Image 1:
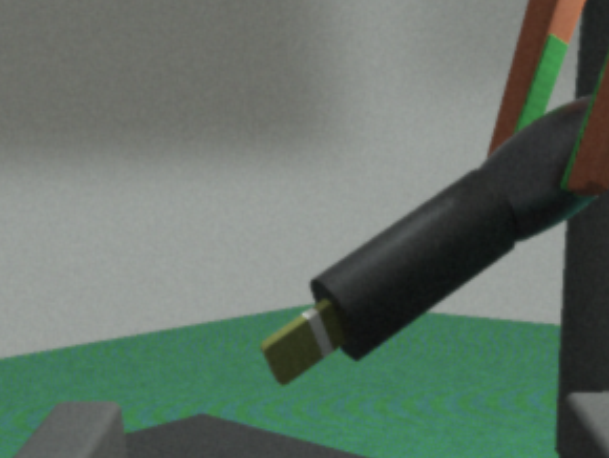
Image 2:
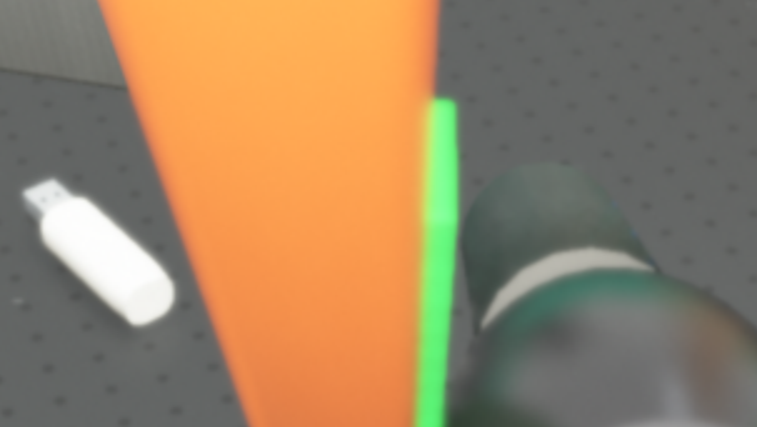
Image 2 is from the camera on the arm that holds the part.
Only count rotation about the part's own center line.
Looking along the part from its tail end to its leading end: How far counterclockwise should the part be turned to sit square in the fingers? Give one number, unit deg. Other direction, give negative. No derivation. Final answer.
-18
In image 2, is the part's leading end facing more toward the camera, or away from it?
Away
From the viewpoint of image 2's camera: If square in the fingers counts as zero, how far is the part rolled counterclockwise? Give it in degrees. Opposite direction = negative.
18
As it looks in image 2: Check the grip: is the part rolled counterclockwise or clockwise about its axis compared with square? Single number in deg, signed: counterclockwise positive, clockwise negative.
18
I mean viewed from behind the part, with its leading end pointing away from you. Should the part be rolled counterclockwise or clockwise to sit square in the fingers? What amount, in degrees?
Clockwise, 18 degrees
